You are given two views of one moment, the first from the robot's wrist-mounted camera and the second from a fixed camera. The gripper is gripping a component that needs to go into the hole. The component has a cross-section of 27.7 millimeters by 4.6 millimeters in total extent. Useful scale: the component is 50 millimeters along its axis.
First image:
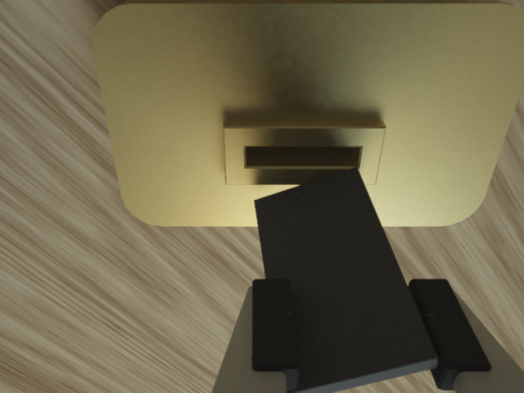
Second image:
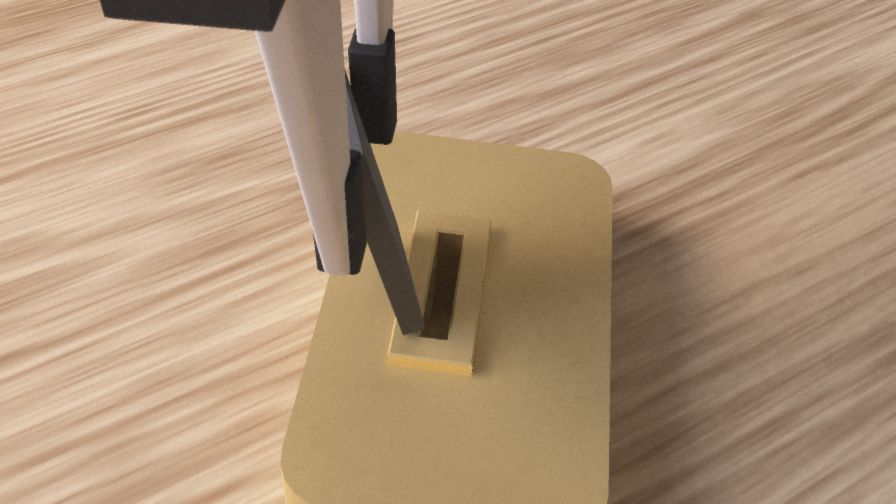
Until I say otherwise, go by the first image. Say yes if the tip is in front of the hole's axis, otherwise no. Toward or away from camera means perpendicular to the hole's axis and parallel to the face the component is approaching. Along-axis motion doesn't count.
No
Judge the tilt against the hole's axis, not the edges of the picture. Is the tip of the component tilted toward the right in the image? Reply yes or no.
no
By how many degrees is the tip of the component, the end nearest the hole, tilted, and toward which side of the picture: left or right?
3° to the left
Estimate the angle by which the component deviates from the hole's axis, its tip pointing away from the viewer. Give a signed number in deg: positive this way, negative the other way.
-14
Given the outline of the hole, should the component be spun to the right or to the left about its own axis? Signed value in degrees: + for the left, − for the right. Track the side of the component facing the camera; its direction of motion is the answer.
-20
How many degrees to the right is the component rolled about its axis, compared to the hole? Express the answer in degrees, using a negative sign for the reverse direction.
-20
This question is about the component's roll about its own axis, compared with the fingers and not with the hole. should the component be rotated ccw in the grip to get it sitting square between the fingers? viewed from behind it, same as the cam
no
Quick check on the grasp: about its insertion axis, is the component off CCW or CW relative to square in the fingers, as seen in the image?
CCW
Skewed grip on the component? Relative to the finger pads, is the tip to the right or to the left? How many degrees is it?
Left, 6°
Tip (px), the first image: (306, 188)
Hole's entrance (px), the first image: (302, 157)
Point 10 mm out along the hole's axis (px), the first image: (306, 177)
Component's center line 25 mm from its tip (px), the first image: (328, 266)
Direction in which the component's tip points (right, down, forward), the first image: [-0.10, -0.70, 0.70]
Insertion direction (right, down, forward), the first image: [0.00, -0.54, 0.84]
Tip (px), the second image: (400, 278)
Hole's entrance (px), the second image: (443, 281)
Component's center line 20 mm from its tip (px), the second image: (378, 216)
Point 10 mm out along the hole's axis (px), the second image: (445, 249)
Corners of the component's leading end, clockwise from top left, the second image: (377, 231), (397, 225), (425, 329), (403, 336)
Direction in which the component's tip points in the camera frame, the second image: [0.18, 0.61, 0.77]
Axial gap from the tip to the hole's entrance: 1 mm
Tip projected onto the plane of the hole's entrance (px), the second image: (400, 281)
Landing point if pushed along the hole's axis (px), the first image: (305, 187)
